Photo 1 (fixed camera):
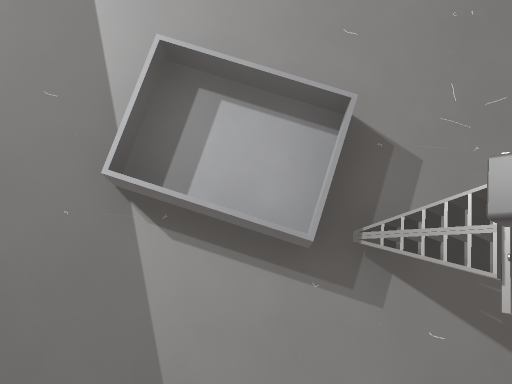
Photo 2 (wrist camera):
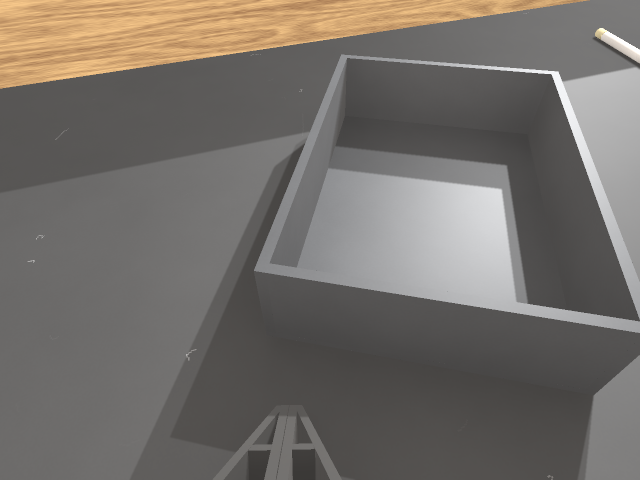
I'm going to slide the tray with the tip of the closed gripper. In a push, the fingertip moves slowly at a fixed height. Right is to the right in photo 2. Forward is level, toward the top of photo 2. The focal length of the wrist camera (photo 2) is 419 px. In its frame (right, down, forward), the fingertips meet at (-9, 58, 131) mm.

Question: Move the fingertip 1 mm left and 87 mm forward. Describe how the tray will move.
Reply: It slides, and turns clockwise by about 20° (seen from above).

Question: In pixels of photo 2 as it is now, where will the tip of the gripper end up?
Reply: (297, 228)

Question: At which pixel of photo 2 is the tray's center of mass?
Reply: (433, 193)

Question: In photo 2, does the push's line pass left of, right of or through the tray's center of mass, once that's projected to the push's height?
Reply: Left of it
